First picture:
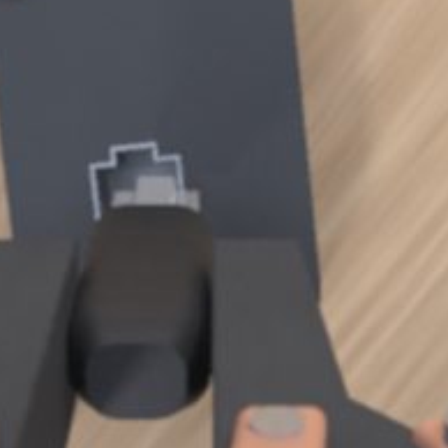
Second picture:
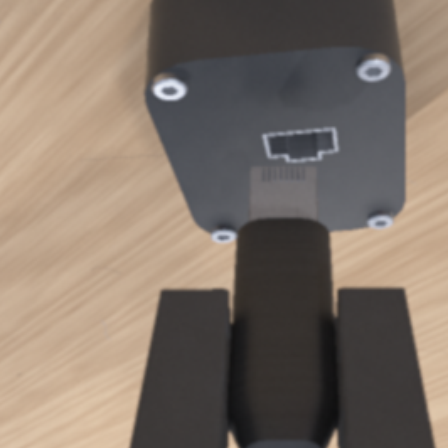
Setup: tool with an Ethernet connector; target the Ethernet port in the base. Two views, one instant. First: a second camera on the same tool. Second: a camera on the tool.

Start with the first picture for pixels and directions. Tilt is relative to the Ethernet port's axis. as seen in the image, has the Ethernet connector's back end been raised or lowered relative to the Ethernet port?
it's been lowered.

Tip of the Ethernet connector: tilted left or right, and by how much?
Left by 2°

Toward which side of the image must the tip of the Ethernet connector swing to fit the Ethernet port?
Right

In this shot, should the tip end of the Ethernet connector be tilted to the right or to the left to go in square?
It should be tilted to the right.

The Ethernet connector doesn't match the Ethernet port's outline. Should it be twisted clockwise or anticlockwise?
anticlockwise

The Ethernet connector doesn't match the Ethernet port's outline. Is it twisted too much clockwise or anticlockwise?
clockwise

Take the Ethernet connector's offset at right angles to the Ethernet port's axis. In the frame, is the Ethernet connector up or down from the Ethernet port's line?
It's down from the line in the frame.

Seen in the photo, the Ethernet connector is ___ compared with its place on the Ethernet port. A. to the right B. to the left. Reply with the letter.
A

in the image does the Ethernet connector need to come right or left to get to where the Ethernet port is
left
